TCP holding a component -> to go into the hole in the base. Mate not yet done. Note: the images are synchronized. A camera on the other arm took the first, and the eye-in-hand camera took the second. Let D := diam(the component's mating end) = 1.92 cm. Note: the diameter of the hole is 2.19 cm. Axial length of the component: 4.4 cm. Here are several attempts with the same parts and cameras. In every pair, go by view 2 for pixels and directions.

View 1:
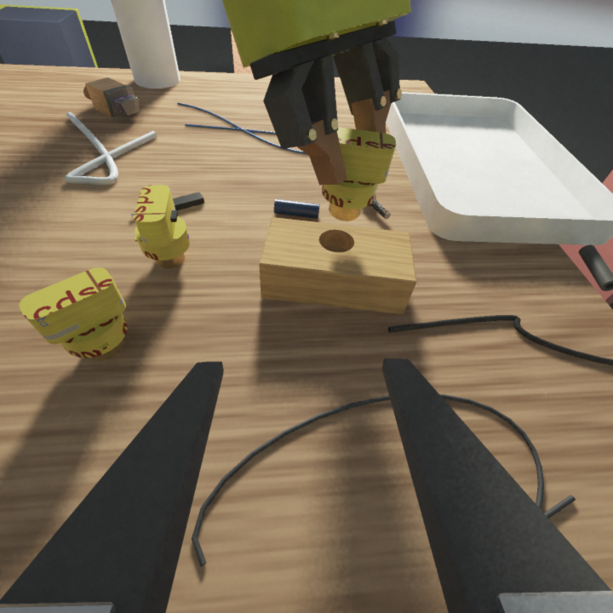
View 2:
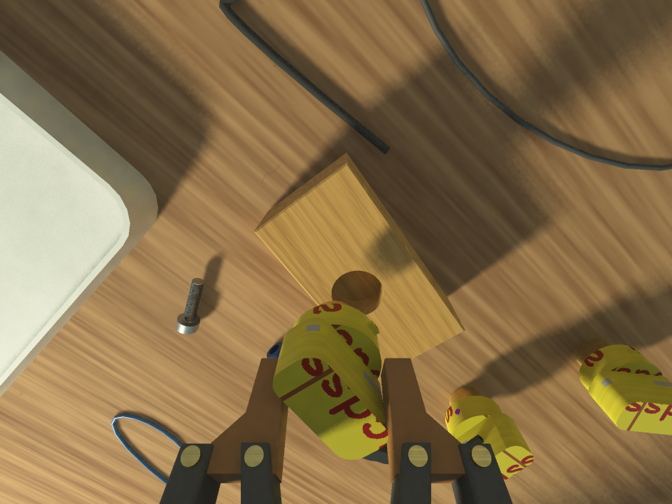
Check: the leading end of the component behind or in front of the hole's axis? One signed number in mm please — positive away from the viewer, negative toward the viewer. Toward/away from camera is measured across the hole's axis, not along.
+3.7

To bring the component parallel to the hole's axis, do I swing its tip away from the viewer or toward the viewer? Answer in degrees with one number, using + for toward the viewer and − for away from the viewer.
+2

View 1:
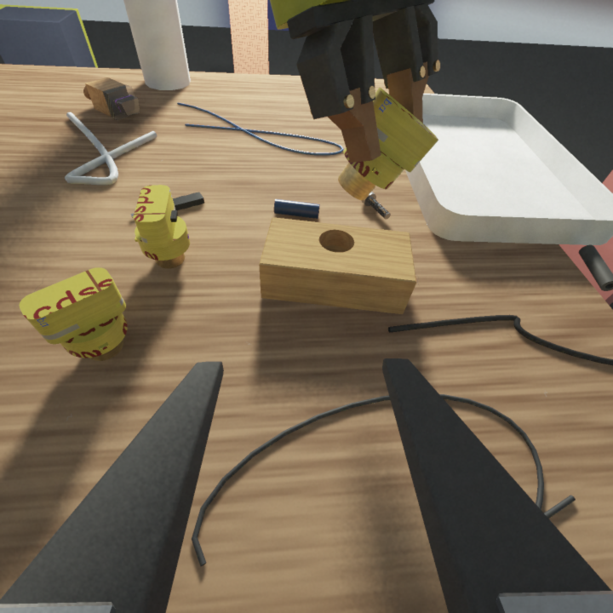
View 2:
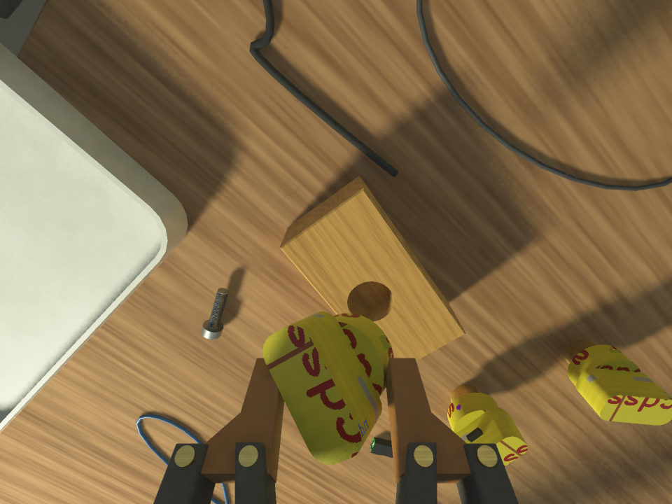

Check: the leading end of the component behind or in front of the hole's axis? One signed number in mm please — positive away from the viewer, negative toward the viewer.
-1.2

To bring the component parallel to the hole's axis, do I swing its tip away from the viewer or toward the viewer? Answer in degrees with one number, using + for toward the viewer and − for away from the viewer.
+23
